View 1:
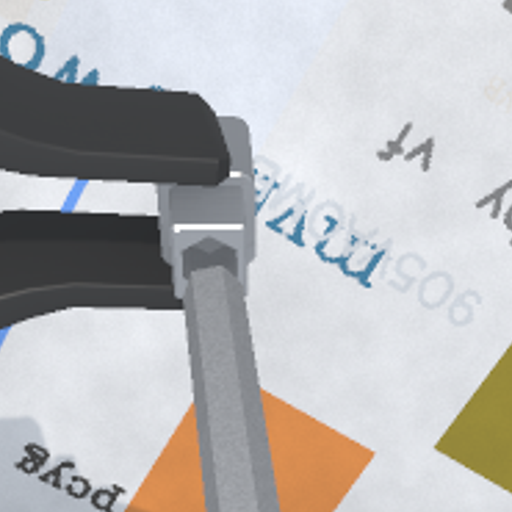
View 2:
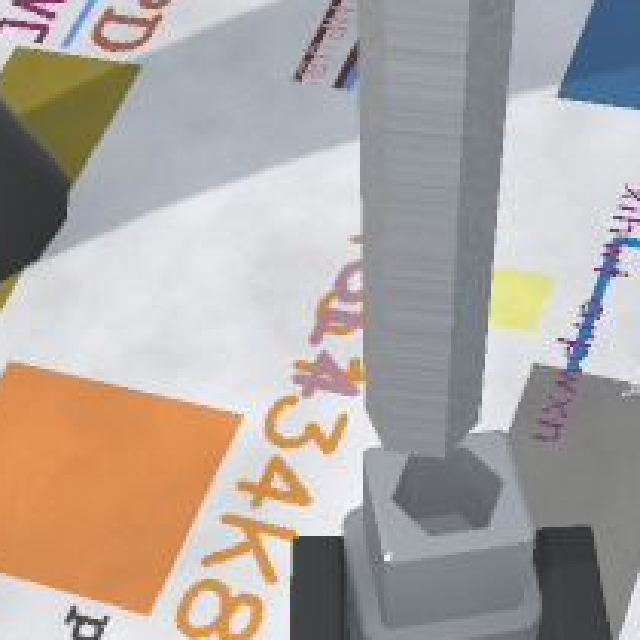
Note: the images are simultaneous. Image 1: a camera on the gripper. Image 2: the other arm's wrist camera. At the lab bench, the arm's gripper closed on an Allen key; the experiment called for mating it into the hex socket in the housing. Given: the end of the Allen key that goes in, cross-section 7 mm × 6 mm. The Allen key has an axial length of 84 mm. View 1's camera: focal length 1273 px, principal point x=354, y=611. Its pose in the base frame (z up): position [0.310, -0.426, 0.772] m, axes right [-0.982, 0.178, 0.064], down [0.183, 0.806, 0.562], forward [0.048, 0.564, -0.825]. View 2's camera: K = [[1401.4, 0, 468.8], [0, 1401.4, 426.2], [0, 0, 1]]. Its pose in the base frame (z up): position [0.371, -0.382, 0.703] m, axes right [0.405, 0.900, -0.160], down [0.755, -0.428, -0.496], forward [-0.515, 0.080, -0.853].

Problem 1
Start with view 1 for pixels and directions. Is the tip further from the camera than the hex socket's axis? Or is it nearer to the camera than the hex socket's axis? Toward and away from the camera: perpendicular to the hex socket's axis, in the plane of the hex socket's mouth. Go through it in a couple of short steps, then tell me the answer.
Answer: View 1: tip at x=212, y=288, hex socket at x=210, y=264
View 2: tip at x=421, y=419, hex socket at x=448, y=490
Let g be the gap along the axis, d the offset away from view 1's camera, and s the offset to the right in view 1
s ≈ 0.1 mm
In view 1 it looks 2.7 mm out along the axis: 0.54 g + 0.84 d = 2.7
In view 2 it looks -2.0 mm across the axis (right is positive): 0.96 d - 0.28 s = -2.0
Solving: g = 8.2 mm, d = -2.1 mm
Answer: nearer
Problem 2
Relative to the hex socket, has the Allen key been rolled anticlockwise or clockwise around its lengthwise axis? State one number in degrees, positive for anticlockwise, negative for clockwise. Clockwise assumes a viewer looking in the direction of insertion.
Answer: -19
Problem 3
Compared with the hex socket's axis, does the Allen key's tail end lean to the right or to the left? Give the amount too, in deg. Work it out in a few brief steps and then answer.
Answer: Tip at x=212, y=288
30 mm back along its center line: x=236, y=461
If it were straight, that would be at x=221, y=462
The difference has a component of 14.3 px to the right
At about 10.25 px/mm, that's 14.3 / 10.25 = 1.4 mm
Its tail end leans asin(1.4 / 30) = 3° that way, so its tip points to the left
Answer: 3 deg right
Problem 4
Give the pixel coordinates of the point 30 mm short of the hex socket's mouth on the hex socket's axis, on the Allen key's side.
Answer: x=218, y=425
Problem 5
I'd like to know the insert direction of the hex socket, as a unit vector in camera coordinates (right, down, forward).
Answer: [-0.10, -0.74, 0.67]
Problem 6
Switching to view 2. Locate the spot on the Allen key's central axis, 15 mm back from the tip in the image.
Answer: x=427, y=239
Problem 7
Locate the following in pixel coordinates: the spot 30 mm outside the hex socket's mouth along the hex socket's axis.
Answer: x=476, y=148
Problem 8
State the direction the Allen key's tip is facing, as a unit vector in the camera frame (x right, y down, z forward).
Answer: [-0.05, 0.62, 0.78]
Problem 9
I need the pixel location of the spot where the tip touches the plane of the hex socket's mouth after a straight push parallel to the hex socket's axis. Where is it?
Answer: x=417, y=493
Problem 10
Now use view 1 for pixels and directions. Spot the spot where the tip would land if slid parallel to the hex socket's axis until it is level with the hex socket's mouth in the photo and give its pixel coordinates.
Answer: x=210, y=249
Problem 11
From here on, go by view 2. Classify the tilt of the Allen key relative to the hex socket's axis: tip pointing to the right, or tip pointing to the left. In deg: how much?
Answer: 1 deg right
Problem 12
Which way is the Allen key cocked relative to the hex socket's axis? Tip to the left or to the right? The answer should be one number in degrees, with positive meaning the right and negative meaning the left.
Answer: 1
